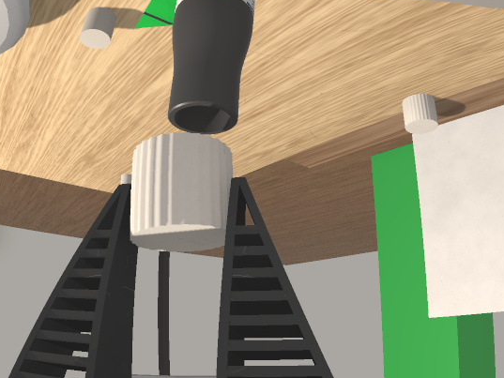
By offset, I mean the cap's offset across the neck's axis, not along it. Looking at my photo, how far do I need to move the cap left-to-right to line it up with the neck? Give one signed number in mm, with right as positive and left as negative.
+4.3 mm
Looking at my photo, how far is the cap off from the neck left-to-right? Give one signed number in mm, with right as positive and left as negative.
-4.3 mm
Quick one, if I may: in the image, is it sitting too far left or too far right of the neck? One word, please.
left
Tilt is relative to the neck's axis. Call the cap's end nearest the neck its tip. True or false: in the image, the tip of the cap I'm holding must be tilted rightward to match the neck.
True
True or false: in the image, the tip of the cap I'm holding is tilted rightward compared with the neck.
False
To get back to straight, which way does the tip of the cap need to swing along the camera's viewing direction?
Toward the camera
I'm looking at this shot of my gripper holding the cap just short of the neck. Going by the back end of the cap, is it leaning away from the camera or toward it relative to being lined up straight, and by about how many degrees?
Toward the camera, 4°
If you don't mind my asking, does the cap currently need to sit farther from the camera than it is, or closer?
farther
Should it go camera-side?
No.
